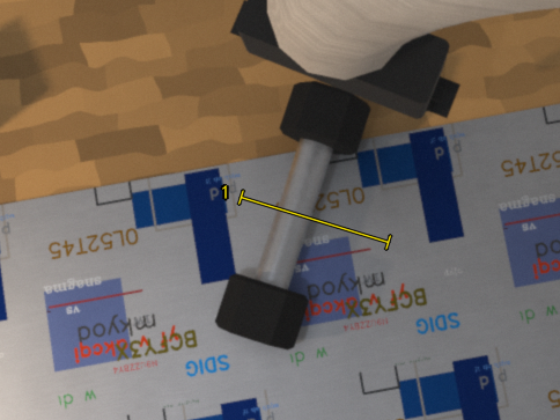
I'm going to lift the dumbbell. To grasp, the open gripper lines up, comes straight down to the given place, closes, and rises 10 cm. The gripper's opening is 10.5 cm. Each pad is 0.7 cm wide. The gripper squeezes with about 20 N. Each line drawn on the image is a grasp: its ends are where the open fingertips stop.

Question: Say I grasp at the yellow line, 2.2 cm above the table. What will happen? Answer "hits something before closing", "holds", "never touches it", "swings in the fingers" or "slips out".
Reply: holds
